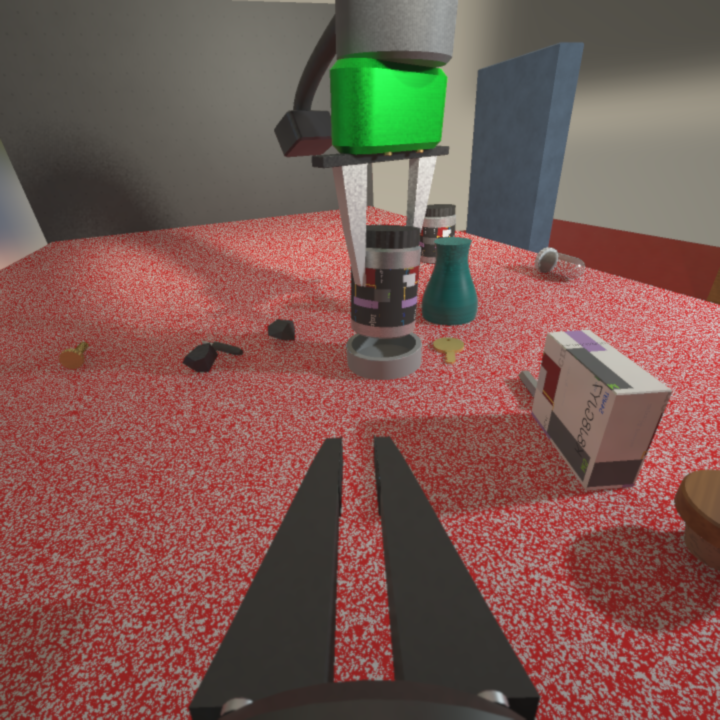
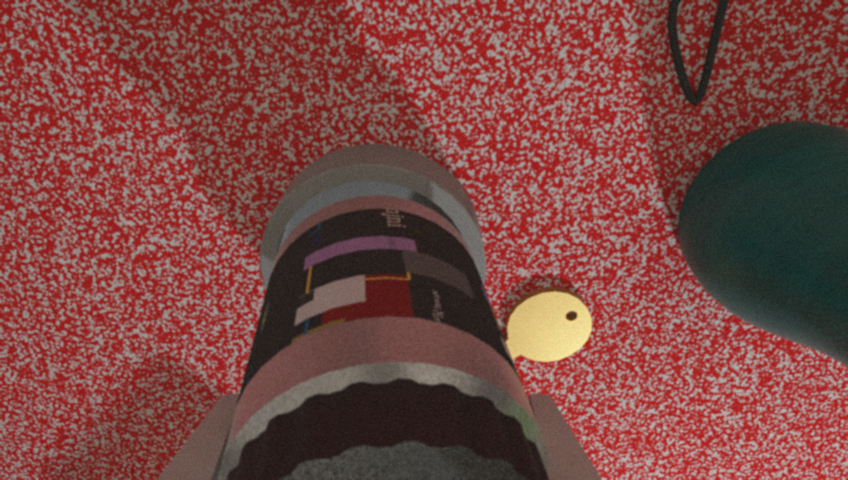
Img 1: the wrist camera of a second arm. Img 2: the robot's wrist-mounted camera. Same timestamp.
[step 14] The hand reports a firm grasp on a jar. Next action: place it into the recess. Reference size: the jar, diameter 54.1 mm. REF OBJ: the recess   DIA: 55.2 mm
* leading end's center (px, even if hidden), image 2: [375, 287]
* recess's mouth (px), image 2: [373, 271]
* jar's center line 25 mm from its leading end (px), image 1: [383, 299]
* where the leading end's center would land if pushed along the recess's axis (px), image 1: [382, 341]

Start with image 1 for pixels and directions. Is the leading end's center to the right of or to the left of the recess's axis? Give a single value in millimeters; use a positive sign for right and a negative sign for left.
-0.6

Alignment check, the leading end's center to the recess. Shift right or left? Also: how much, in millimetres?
0.6 mm right
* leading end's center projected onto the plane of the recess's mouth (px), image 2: [378, 265]
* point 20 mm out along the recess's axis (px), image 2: [367, 310]
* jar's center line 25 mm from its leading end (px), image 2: [378, 343]

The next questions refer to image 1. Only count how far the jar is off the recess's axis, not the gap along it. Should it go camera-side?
Yes.

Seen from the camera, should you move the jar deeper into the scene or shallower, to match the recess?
Shallower

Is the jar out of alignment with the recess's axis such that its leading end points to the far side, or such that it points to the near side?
near side

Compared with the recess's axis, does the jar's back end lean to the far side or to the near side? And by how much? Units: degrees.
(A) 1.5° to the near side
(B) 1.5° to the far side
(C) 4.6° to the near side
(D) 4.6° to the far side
D
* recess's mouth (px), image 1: [383, 342]
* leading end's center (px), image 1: [382, 328]
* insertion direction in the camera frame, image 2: [0.00, -0.44, 0.90]
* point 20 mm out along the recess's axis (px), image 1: [382, 320]

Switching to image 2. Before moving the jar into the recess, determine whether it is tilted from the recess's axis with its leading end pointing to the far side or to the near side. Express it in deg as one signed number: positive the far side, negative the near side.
1.1

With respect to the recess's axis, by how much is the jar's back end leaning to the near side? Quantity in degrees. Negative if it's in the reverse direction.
1.1
